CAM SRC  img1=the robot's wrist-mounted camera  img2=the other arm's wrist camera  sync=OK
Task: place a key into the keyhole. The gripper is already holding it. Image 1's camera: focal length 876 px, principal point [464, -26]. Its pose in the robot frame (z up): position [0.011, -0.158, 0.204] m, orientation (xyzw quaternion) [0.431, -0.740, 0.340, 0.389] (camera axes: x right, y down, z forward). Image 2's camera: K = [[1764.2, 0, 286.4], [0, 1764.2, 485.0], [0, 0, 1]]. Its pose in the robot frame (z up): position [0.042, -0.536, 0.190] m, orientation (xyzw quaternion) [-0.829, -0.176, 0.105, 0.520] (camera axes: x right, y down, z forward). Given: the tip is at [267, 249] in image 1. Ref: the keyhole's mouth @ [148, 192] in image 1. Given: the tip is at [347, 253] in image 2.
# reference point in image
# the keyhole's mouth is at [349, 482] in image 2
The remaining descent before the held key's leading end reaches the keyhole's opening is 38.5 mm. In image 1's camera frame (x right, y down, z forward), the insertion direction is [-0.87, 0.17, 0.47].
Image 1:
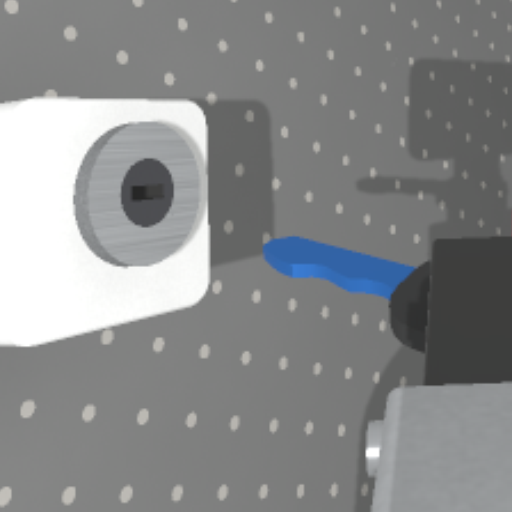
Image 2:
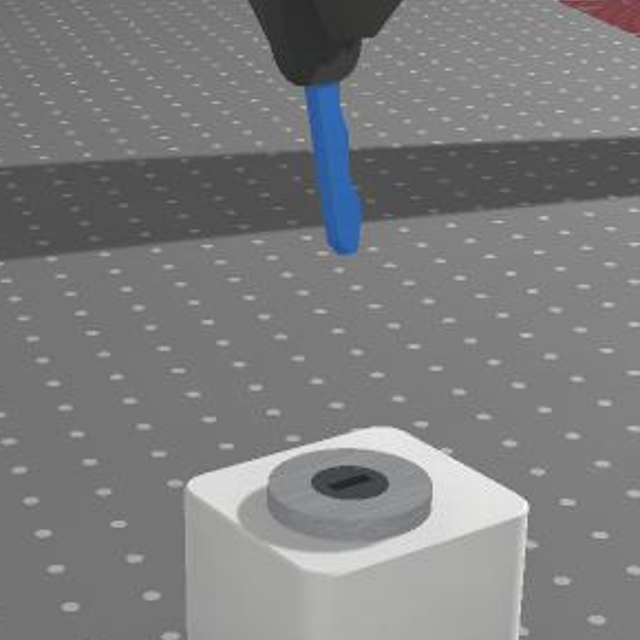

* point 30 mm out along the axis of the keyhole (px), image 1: [255, 184]
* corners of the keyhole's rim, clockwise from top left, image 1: [131, 186], [163, 183], [163, 197], [131, 201]
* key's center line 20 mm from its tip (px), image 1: [358, 274]
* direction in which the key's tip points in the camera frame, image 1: [-0.88, -0.07, 0.47]
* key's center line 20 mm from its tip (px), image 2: [331, 139]
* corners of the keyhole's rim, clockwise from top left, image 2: [325, 485], [363, 474], [373, 480], [335, 491]
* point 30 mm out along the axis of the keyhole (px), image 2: [354, 325]
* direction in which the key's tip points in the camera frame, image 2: [0.15, 0.95, 0.27]
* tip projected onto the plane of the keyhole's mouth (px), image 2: [342, 451]
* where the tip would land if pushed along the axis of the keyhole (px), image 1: [121, 253]

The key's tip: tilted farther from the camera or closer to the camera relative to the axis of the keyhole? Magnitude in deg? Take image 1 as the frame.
3° closer

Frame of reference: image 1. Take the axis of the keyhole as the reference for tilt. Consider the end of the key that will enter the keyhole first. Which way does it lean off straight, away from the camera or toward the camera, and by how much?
Toward the camera, 3°

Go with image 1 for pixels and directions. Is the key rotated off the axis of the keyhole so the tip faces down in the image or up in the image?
up

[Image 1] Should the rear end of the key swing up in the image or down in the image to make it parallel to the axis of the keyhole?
up

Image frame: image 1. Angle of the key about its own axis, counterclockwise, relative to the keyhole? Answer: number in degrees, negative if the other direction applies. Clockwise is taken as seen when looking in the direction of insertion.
20

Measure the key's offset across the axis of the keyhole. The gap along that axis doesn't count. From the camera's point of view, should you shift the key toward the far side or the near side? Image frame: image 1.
The far side
